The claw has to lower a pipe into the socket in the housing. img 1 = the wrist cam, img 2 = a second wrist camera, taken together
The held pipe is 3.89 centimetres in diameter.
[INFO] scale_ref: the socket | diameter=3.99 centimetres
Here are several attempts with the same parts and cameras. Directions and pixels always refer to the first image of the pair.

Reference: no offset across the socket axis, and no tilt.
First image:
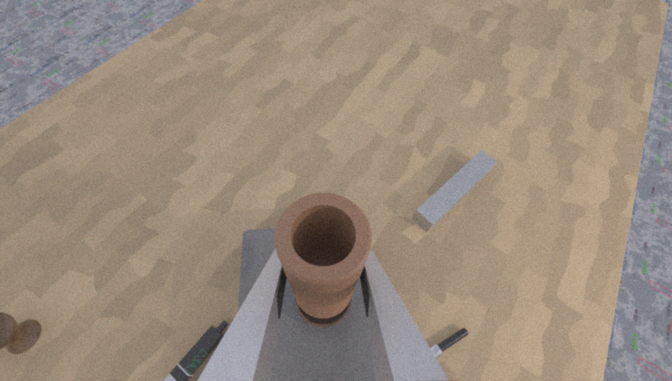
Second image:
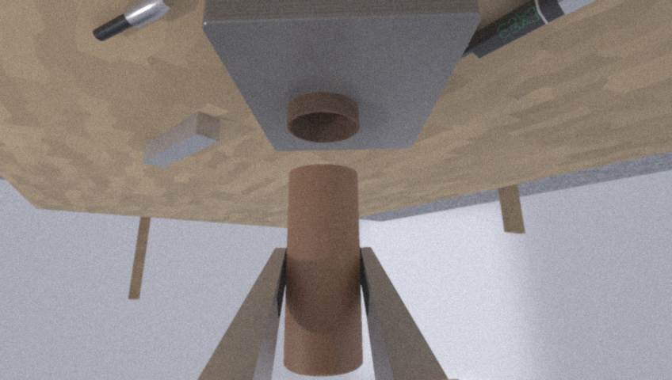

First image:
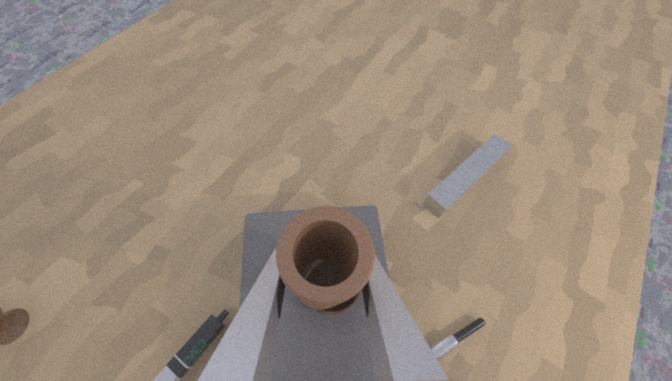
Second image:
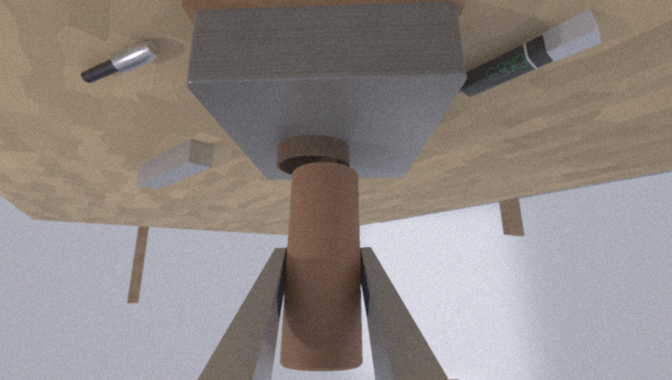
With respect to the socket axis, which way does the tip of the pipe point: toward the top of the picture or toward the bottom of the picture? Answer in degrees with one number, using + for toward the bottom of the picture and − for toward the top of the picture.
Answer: -8
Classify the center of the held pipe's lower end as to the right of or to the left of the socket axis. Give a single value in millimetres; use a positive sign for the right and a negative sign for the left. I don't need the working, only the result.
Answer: -6.9
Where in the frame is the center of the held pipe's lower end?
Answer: (321, 278)
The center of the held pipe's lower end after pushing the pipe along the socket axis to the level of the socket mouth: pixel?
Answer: (321, 280)

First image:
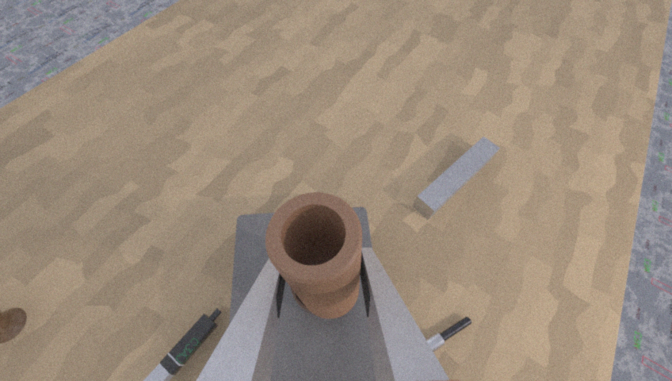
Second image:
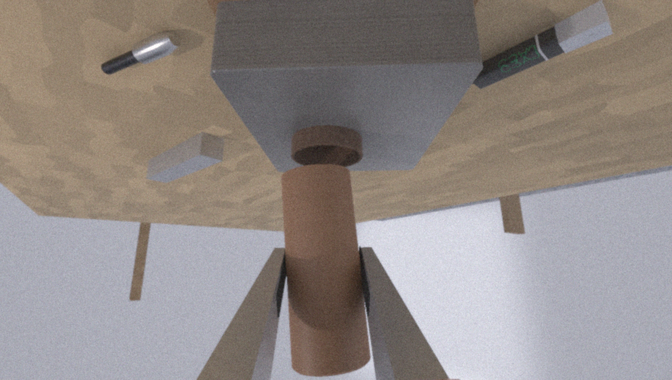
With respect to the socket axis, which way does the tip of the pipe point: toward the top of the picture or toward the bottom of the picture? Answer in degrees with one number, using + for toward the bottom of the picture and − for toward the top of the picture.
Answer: 0
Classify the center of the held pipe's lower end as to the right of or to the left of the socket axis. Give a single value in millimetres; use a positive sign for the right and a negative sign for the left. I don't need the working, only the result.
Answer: 6.7
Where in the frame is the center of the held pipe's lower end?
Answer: (329, 287)
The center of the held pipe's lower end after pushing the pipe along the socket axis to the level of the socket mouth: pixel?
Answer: (329, 291)

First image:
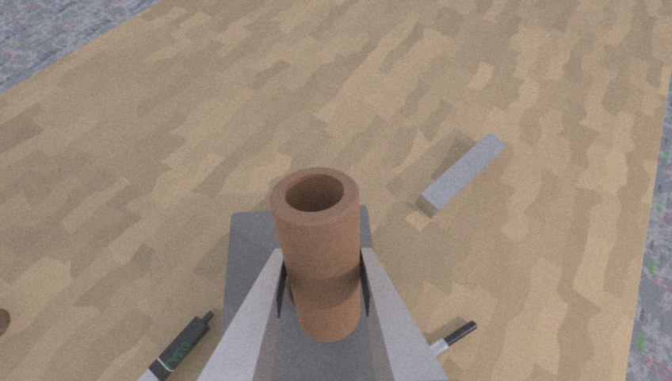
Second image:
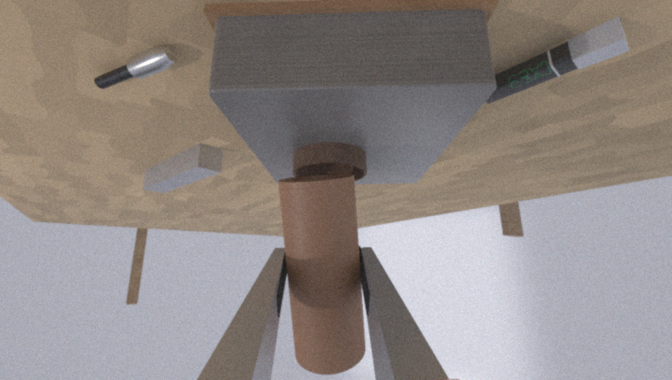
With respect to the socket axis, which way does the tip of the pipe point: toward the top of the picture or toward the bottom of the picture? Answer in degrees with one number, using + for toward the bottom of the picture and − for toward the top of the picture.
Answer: 22
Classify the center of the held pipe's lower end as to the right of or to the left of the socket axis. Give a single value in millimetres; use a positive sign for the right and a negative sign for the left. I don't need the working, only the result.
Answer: 7.7
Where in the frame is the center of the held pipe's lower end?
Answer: (329, 310)
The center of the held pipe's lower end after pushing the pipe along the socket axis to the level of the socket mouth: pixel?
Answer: (329, 312)

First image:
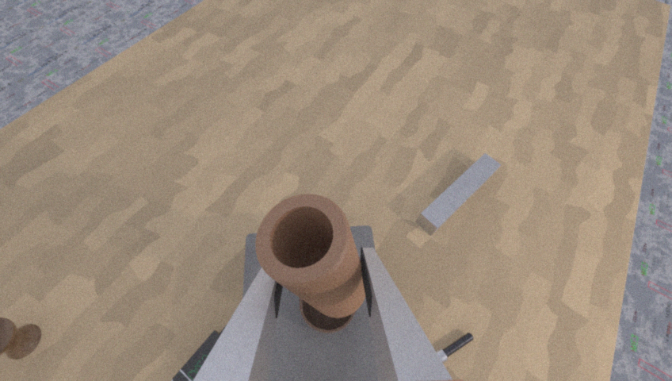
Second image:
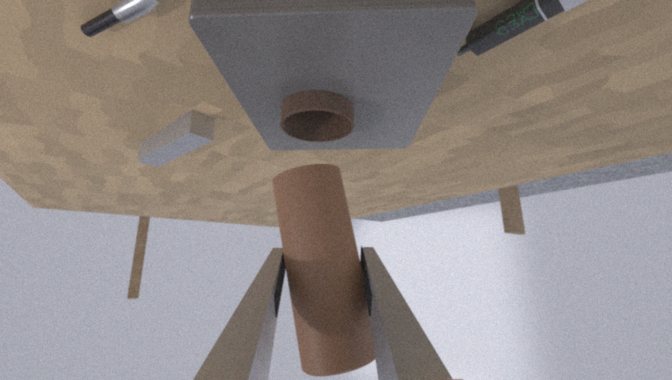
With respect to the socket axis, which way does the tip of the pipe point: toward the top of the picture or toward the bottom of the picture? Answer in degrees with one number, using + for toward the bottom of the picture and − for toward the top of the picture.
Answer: -1
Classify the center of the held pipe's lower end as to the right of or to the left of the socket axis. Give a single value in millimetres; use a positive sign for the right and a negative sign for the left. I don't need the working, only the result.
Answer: 5.8
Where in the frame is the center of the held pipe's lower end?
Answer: (337, 286)
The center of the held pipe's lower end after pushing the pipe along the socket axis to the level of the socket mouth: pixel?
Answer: (336, 294)

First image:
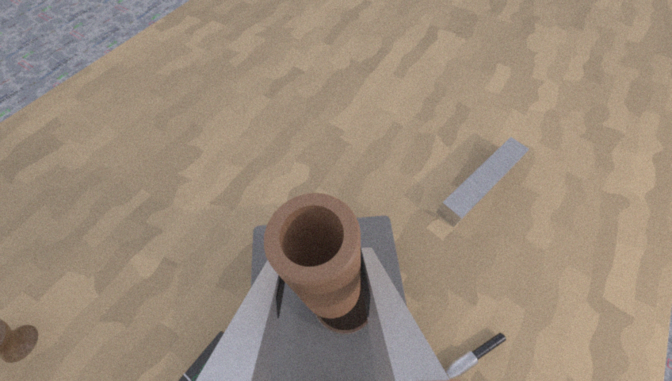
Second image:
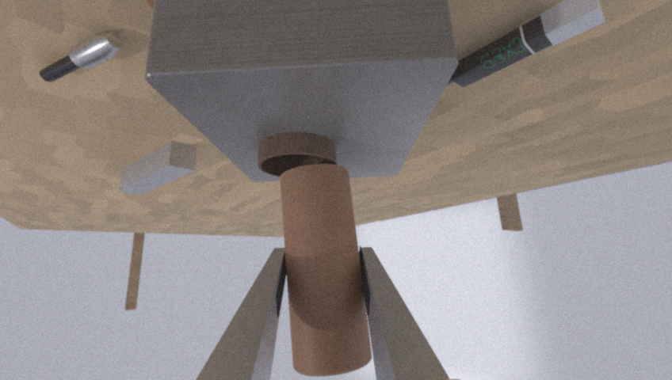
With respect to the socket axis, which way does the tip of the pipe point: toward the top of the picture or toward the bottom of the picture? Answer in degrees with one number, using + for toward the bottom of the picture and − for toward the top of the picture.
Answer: 0
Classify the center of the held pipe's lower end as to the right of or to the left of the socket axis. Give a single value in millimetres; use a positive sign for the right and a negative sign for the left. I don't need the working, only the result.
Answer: -9.0
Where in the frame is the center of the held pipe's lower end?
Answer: (331, 287)
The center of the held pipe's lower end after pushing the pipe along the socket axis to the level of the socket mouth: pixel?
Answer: (331, 288)
